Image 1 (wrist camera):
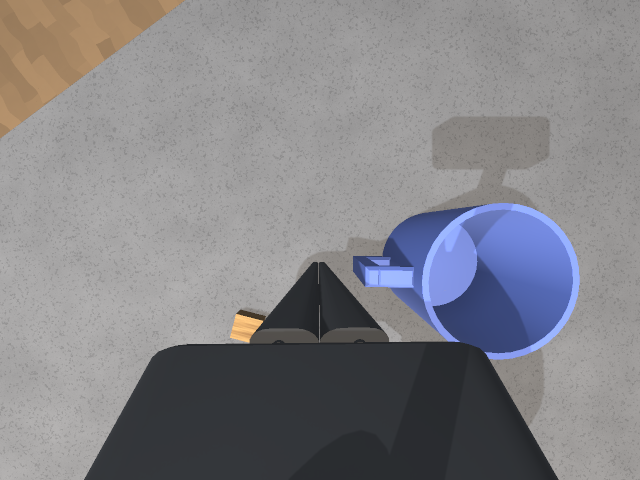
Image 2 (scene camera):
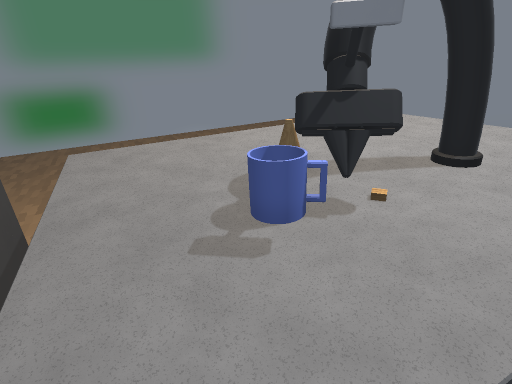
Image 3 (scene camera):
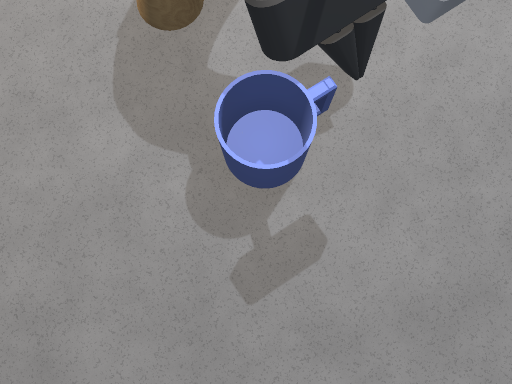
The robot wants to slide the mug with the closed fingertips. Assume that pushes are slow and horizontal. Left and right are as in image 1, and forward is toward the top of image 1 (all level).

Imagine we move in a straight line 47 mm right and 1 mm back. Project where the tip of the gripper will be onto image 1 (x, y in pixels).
(390, 273)

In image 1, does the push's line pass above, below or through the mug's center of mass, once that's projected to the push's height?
Through it

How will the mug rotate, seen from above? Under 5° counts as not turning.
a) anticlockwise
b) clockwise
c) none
c
